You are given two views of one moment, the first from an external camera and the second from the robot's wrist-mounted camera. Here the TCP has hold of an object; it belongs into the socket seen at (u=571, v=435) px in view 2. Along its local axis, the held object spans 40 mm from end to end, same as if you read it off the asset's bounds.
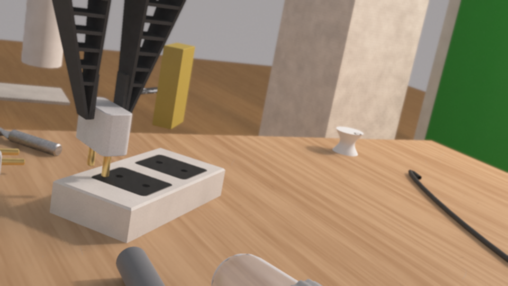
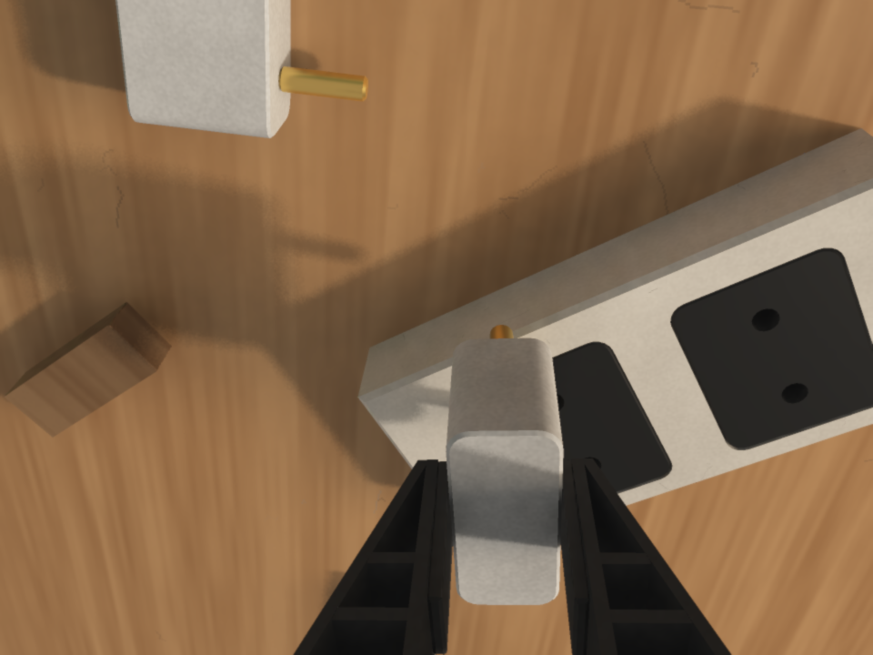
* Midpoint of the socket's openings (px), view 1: (132, 180)
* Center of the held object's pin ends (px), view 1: (97, 170)
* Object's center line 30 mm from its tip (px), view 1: (103, 121)
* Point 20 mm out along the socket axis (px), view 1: (136, 148)
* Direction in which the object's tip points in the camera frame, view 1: [-0.18, 0.95, 0.25]
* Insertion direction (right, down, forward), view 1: [-0.18, 0.95, 0.25]
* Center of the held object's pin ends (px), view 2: (502, 373)
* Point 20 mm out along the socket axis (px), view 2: (580, 505)
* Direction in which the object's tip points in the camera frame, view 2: [0.06, -0.53, 0.85]
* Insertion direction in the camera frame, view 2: [0.06, -0.53, 0.85]
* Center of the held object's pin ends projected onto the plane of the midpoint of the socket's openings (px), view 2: (502, 370)
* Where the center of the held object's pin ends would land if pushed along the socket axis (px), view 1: (97, 172)
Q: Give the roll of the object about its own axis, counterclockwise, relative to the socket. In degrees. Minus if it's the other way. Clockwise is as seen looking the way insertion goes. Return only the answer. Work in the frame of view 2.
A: -26
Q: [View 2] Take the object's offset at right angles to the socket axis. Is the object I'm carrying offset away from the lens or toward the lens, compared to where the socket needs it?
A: It's offset toward the lens.
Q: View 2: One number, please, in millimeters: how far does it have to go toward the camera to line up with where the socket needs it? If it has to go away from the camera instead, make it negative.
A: -17.8 mm
